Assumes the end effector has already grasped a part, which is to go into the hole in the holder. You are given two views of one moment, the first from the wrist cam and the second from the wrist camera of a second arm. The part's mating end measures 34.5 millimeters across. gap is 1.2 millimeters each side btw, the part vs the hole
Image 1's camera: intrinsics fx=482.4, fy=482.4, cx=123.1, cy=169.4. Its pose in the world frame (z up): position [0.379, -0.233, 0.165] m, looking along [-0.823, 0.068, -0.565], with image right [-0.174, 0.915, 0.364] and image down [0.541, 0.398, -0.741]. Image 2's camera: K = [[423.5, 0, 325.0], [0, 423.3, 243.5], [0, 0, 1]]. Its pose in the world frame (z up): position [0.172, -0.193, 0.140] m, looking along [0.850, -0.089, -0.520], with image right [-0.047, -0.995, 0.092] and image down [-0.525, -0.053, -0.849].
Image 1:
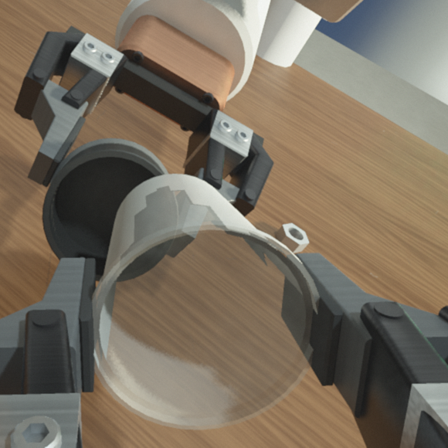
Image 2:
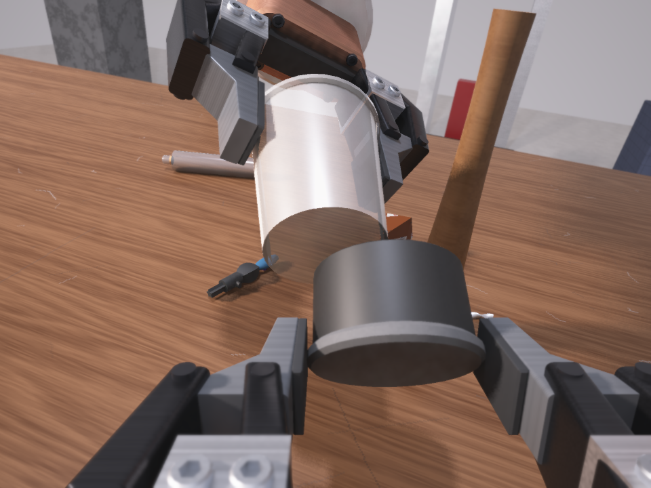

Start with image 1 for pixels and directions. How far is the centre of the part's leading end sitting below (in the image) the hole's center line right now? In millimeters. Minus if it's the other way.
+3
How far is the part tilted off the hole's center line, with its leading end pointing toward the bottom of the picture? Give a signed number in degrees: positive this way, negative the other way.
-8
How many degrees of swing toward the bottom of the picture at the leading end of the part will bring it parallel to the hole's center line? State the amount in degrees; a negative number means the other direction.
+8
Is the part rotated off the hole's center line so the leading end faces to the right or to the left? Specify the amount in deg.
1 deg left
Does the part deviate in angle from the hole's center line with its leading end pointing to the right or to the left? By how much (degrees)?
1 deg left
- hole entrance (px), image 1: [110, 217]
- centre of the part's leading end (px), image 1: [172, 230]
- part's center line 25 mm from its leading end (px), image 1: [185, 271]
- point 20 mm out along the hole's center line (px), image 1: [109, 235]
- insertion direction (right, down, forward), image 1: [-0.01, -0.14, 0.99]
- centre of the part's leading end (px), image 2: [325, 250]
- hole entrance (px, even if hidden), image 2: [386, 276]
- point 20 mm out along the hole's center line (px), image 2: [381, 218]
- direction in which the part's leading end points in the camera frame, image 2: [0.08, 0.79, -0.61]
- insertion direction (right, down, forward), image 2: [0.00, 0.86, -0.52]
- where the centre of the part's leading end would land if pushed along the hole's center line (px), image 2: [325, 265]
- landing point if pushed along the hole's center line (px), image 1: [171, 225]
